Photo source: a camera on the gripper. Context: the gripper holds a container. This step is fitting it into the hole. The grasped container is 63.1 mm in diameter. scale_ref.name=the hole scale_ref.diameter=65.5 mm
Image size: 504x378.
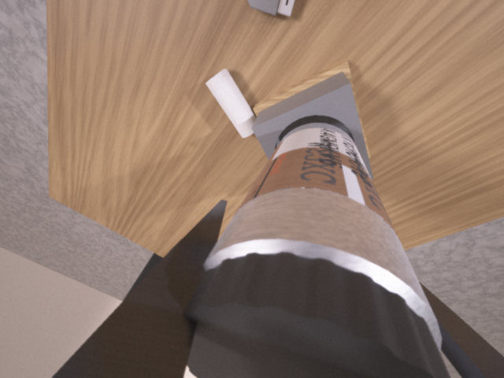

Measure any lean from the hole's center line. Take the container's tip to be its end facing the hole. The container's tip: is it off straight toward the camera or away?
Away, by 11°.
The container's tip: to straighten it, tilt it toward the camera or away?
Toward, by 11°.
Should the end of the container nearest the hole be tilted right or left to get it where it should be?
left
